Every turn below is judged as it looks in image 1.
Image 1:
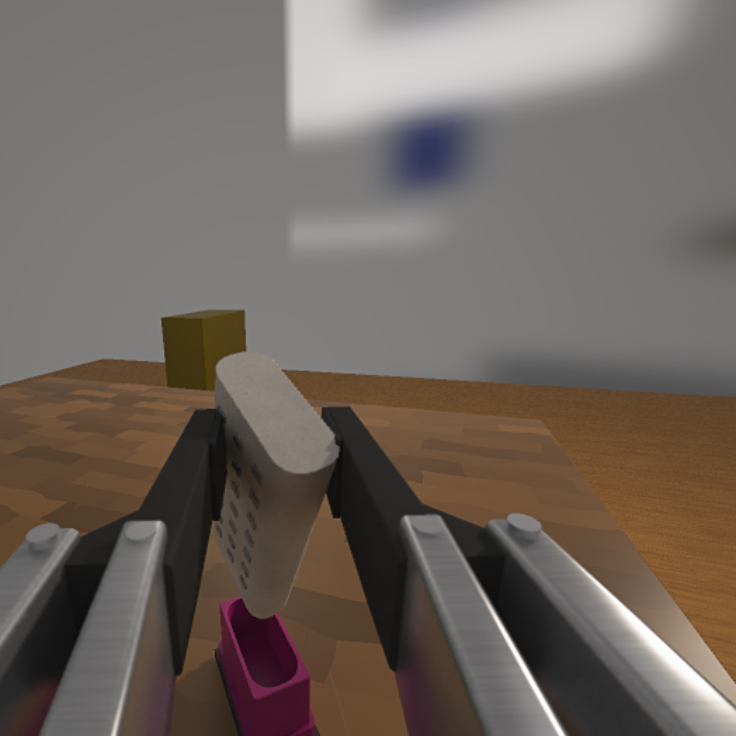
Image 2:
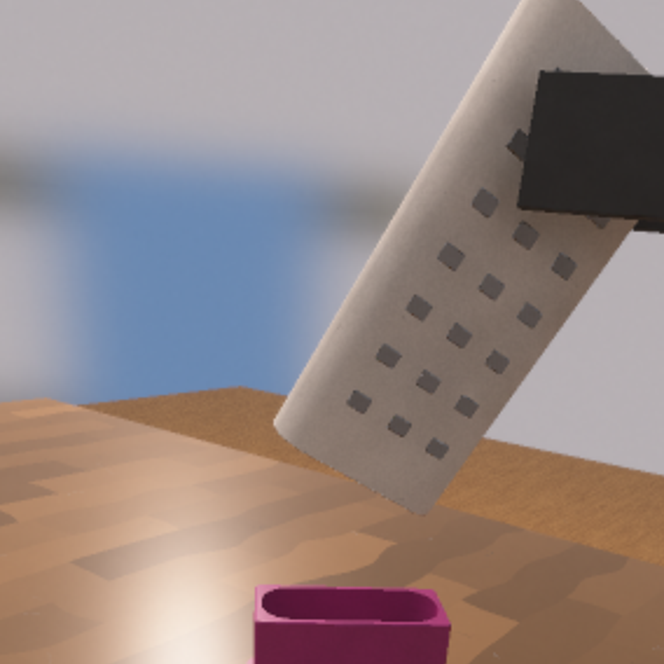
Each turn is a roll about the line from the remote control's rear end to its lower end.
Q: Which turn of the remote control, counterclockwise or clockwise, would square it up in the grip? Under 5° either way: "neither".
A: Clockwise
